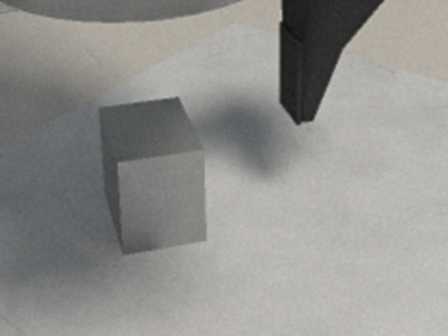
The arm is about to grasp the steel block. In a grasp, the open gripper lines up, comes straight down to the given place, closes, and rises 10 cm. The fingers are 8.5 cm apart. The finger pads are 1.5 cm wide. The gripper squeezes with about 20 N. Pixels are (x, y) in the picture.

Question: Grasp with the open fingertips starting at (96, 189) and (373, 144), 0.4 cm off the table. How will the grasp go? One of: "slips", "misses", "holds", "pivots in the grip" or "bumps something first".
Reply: slips
